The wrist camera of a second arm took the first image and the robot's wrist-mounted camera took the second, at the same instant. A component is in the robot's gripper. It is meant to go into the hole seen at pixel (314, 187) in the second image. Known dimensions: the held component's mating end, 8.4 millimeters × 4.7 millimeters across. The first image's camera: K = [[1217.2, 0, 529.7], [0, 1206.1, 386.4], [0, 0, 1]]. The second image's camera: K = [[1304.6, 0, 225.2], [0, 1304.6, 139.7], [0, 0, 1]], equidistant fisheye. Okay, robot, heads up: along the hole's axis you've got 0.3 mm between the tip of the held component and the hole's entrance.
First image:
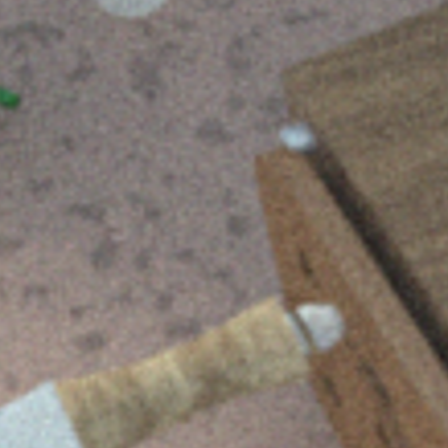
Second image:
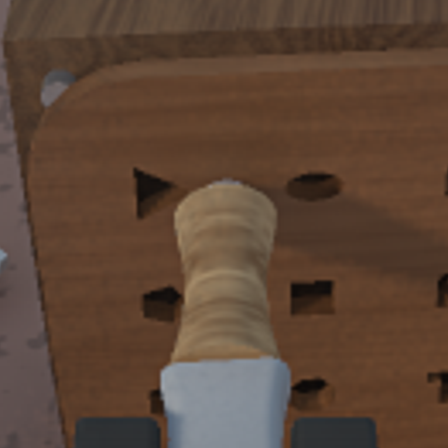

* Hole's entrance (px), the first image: [379, 383]
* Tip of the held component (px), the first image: [337, 318]
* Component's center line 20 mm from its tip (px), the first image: [218, 368]
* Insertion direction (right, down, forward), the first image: [0.85, -0.45, 0.28]
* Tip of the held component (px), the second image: [225, 188]
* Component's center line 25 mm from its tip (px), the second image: [225, 294]
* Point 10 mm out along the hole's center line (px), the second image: [320, 229]
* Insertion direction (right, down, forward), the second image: [-0.03, -0.57, 0.82]
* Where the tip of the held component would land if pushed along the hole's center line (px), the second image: [225, 187]
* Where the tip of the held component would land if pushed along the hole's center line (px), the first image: [339, 317]
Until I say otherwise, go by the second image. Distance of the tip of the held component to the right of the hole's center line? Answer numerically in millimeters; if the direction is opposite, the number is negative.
-13.1
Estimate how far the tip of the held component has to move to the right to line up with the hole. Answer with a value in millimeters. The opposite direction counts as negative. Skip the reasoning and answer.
13.1
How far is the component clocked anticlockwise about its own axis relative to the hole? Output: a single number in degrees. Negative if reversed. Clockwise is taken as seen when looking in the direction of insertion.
3
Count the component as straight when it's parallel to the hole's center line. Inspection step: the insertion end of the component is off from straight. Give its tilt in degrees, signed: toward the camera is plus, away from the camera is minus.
-3°
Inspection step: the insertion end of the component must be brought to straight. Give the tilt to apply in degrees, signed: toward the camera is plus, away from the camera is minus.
3°
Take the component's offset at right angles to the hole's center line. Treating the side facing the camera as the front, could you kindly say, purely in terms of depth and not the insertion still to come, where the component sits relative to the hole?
In front of it
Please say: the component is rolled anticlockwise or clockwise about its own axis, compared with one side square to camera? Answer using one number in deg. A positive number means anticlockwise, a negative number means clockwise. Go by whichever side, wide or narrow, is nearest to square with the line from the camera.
4
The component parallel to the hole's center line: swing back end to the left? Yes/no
No
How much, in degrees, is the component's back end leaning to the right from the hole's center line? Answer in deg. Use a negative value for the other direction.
-2
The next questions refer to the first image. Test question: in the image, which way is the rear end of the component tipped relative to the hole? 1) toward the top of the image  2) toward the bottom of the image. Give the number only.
1
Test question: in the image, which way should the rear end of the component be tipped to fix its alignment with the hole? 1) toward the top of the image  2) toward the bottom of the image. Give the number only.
2
